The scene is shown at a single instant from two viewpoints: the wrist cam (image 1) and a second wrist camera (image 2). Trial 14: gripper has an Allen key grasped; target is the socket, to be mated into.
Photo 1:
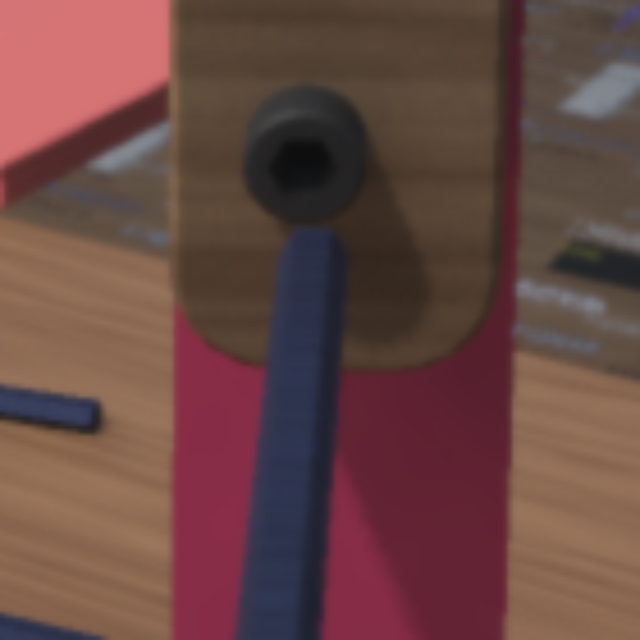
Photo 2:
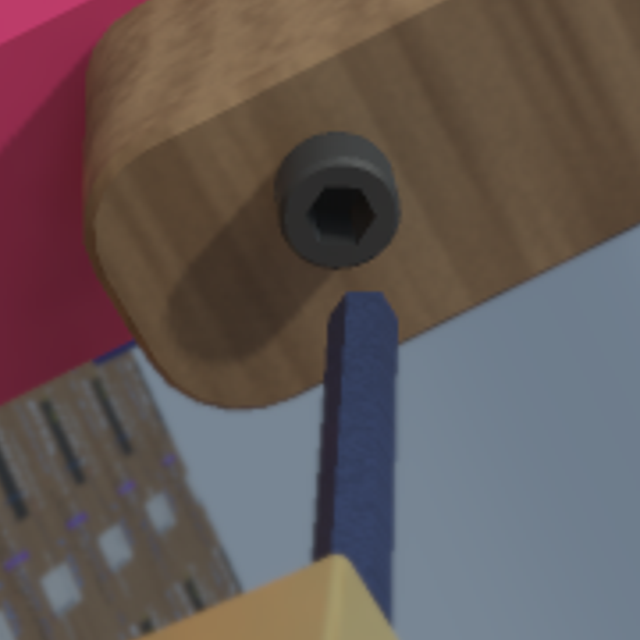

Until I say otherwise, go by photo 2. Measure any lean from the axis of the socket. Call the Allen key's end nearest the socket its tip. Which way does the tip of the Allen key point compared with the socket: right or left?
Right

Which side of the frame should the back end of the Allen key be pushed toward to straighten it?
Right

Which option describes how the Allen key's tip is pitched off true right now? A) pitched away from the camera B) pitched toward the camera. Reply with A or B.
B

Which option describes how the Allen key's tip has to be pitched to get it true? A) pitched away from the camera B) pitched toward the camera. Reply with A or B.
A

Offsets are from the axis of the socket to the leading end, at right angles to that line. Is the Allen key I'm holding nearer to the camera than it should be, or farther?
It's farther than it should be.

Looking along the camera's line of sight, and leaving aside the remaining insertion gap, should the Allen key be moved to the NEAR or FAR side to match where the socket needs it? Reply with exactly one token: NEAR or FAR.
NEAR
